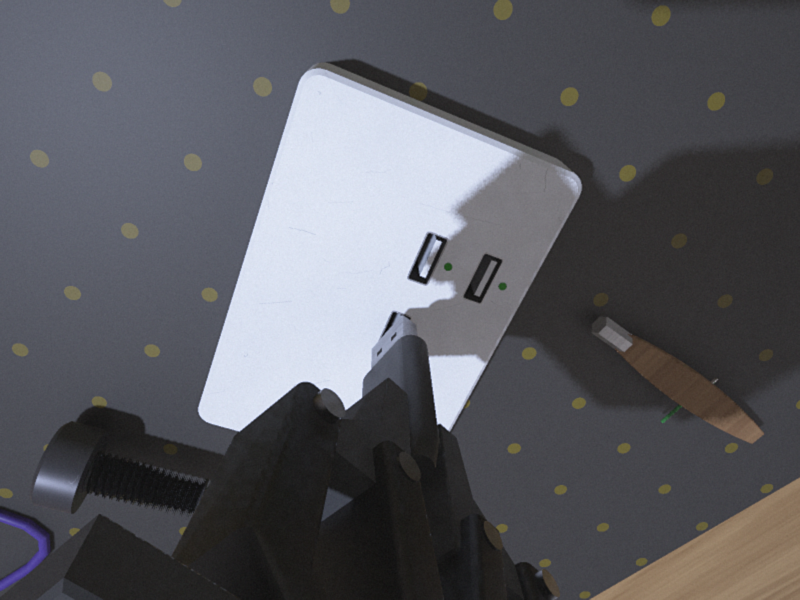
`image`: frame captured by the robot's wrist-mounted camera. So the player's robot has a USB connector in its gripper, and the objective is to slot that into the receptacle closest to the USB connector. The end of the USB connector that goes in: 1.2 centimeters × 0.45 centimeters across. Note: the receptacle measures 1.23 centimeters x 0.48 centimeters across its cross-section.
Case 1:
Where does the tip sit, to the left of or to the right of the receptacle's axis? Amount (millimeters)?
right, 0.2 mm
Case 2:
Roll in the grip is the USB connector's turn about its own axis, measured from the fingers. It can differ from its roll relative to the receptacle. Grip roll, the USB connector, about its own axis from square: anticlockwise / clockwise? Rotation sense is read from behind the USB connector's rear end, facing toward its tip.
anticlockwise
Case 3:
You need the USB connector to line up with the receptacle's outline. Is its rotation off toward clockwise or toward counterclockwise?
It's off toward clockwise.
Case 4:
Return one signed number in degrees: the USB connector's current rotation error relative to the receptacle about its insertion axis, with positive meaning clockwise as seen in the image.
17
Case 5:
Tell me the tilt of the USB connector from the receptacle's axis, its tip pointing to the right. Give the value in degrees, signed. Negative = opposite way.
+1
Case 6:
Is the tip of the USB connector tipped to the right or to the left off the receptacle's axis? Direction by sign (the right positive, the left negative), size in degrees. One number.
+1
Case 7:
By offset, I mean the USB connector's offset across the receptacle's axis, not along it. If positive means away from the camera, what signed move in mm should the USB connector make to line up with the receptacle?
+1.5 mm
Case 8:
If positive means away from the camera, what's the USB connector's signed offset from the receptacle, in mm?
-1.5 mm
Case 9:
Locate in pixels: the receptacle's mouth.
[392, 334]
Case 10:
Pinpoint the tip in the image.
[393, 336]
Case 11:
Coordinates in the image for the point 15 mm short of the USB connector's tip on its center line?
[394, 372]
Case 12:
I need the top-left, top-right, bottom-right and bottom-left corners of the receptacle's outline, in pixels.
[392, 311], [411, 317], [392, 357], [374, 351]
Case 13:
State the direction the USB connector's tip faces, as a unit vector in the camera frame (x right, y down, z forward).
[-0.03, -0.45, 0.89]
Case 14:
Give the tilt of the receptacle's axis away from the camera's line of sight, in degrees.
31 degrees
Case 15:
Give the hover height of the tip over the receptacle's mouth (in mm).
3.4 mm
